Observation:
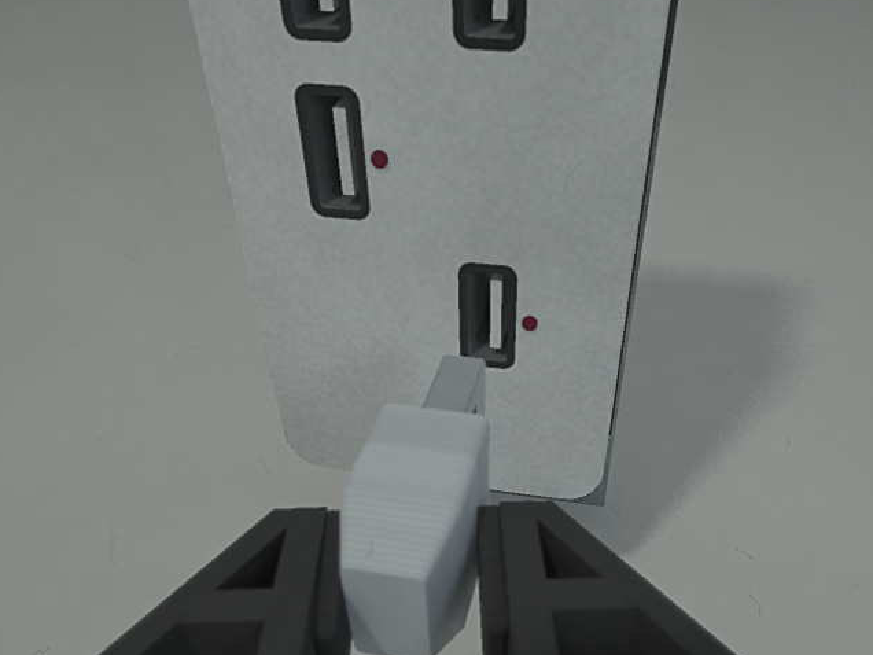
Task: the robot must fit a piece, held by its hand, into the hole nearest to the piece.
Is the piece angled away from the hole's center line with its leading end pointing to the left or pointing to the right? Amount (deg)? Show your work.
Leading end at [465, 401]
30 mm back along its center line: [387, 617]
If it were straight, that would be at [392, 617]
The difference has a component of 3.9 px to the left
At about 11.98 px/mm, that's 3.9 / 11.98 = 0.3 mm
Its back end leans asin(0.3 / 30) = 1° that way, so its leading end points to the right
So: Right, 1°
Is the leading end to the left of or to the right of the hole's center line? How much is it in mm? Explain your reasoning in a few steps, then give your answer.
Leading end at [465, 401], hole at [487, 318]
Gap along the axis ≈ 17.2 mm
Pushed straight in, it lands at [493, 318]
Its miss has a component of 5.5 px to the right
Scale that way ≈ 8.03 px/mm
Offset = 5.5 / 8.03 = 0.7 mm
So: Right, 0.7 mm
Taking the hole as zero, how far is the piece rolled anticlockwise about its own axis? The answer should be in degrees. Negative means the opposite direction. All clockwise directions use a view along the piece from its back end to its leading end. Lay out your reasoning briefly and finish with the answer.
Across its leading end, its midline runs from [445, 398] to [485, 403]
Matched to the hole, that would run from [445, 398] to [485, 403]
So it's rolled about 0°
So: 0
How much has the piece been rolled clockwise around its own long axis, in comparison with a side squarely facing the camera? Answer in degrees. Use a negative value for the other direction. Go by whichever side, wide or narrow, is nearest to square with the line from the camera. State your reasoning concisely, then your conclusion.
Across its leading end, its midline runs from [445, 398] to [485, 403]
Square to the camera, that would run from [445, 394] to [484, 408]
So it's rolled about 16° anticlockwise
So: -16
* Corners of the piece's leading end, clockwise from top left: [443, 352], [485, 357], [485, 445], [446, 440]
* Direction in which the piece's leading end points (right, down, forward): [0.20, -0.68, 0.70]
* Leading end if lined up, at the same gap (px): [458, 401]
